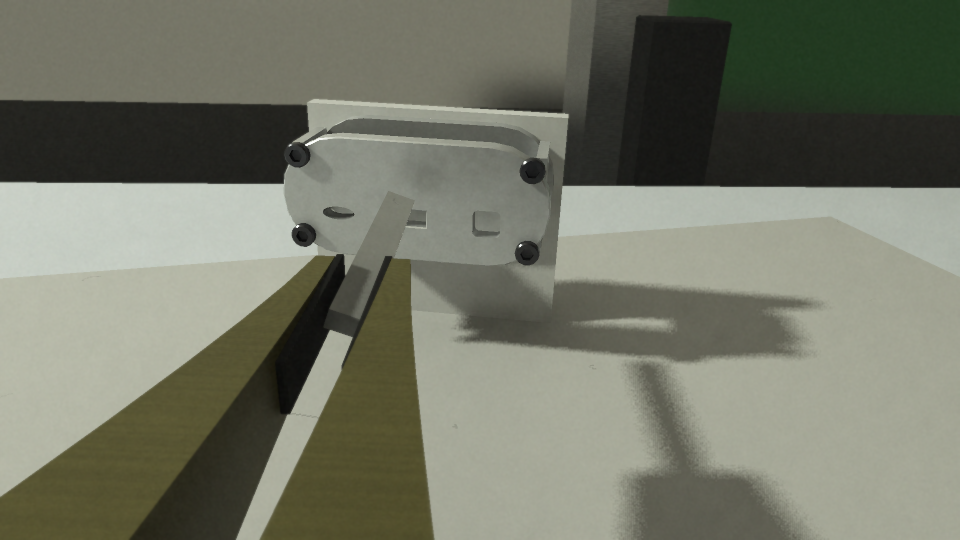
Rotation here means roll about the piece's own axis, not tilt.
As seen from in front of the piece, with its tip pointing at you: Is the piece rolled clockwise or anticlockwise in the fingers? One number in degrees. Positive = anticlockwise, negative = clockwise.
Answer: 19
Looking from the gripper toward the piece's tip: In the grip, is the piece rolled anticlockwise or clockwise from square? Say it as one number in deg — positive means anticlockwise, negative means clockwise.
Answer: -19
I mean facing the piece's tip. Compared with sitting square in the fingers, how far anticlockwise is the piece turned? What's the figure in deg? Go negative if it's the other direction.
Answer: 19
